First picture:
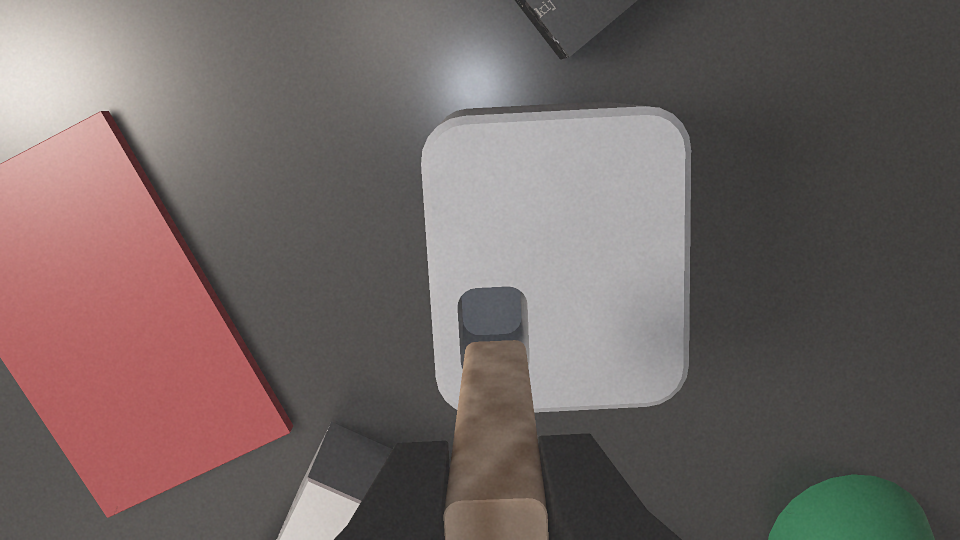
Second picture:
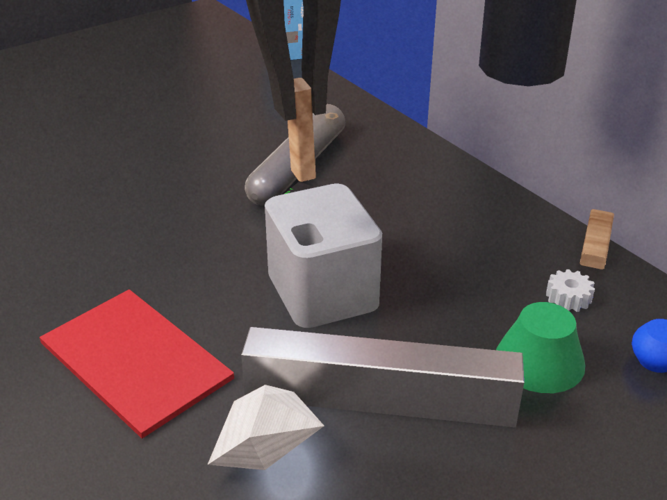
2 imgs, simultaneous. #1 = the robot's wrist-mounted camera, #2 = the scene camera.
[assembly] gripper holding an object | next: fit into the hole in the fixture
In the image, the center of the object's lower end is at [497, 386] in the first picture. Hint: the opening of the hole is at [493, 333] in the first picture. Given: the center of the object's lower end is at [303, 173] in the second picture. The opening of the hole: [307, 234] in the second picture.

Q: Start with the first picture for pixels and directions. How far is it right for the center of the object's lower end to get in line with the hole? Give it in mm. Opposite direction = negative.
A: 0.1

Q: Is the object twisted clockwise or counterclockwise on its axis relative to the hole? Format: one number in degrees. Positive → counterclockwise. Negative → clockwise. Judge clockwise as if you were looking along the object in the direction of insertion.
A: 0

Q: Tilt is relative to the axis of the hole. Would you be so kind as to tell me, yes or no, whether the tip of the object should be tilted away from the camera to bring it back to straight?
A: No

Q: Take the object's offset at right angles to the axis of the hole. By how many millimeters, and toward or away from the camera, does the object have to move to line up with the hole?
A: 3.4 mm away from the camera.

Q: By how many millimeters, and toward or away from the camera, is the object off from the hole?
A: 3.4 mm toward the camera.
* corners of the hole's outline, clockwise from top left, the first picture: [456, 289], [526, 285], [530, 377], [461, 380]
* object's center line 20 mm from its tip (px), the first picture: [497, 439]
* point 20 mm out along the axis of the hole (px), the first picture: [496, 369]
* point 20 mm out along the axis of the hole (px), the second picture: [306, 203]
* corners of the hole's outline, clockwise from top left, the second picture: [288, 227], [312, 222], [325, 241], [301, 247]
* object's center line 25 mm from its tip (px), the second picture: [300, 130]
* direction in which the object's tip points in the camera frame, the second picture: [0.03, 0.81, 0.58]
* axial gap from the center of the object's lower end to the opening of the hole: 36.7 mm
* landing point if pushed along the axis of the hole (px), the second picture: [304, 231]
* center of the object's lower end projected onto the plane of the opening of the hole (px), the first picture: [492, 317]
